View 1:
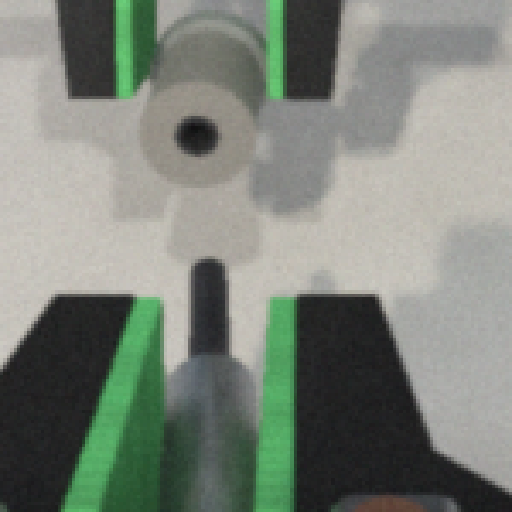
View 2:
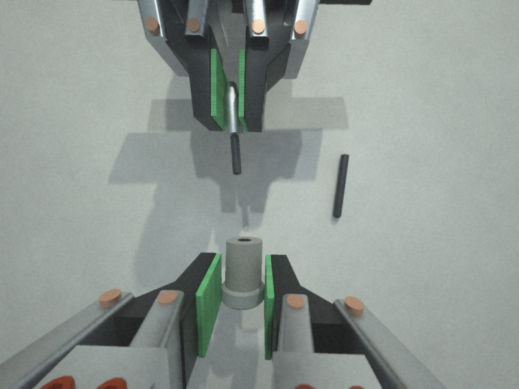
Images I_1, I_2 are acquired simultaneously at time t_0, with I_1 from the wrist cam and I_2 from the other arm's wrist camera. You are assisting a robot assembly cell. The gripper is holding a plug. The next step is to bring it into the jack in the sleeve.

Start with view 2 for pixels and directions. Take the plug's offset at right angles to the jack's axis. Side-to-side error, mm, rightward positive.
-4.2 mm

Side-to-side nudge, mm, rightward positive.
4.2 mm

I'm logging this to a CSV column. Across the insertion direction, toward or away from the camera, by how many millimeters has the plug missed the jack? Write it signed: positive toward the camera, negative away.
-1.5

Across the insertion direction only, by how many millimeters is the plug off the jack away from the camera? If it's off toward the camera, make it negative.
+1.5 mm

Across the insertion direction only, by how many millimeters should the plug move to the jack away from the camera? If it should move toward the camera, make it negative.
-1.5 mm

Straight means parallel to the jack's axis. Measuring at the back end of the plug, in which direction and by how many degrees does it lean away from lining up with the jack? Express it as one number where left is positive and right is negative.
+5.8°
